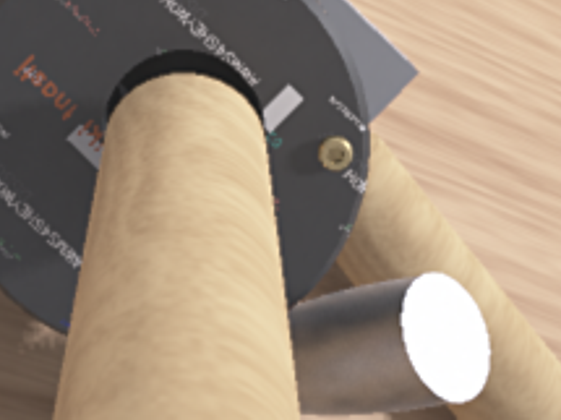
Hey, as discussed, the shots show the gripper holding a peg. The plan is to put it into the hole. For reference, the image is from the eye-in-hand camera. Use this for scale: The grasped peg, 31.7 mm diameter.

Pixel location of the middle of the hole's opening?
(183, 131)
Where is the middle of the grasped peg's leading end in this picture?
(184, 143)
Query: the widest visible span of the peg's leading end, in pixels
139
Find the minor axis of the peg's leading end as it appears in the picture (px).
127
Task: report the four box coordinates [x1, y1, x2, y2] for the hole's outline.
[102, 50, 265, 211]
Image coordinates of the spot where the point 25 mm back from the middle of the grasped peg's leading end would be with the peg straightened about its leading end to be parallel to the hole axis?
(186, 198)
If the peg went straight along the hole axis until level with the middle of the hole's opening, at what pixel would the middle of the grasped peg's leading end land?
(184, 136)
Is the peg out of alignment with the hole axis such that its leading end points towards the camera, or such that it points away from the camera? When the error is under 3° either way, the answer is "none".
Towards
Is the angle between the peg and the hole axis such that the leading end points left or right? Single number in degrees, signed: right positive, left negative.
2
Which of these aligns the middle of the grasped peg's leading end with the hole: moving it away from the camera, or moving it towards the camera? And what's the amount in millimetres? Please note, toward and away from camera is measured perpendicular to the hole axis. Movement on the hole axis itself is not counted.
1.1 mm towards
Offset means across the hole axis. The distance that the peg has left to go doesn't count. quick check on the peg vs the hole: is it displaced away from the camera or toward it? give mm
away from the camera, 1.1 mm
